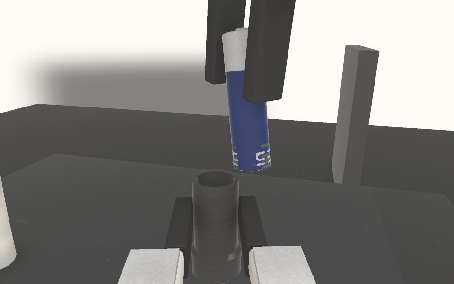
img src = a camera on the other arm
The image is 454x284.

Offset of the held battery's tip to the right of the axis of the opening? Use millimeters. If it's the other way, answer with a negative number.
14.5
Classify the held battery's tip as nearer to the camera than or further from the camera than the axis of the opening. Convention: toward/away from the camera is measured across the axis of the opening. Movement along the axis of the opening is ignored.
Nearer
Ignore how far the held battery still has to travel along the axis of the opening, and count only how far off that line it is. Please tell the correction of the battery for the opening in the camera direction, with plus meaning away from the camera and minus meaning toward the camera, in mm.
+4.3 mm
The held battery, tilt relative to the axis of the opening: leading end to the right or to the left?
Right
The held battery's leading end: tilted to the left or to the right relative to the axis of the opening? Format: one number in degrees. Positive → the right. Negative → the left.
5
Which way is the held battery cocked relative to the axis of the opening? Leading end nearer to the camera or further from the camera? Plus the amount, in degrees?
Nearer, 8°
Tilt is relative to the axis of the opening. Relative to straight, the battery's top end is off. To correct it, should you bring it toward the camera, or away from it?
toward
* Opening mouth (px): (215, 178)
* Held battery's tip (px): (252, 166)
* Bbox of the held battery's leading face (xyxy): [233, 162, 270, 172]
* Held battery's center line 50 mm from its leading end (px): (241, 32)
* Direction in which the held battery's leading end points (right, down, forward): [0.09, 0.98, 0.18]
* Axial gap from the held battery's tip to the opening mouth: 7.1 mm
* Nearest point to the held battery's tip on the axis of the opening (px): (215, 162)
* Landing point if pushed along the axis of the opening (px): (251, 183)
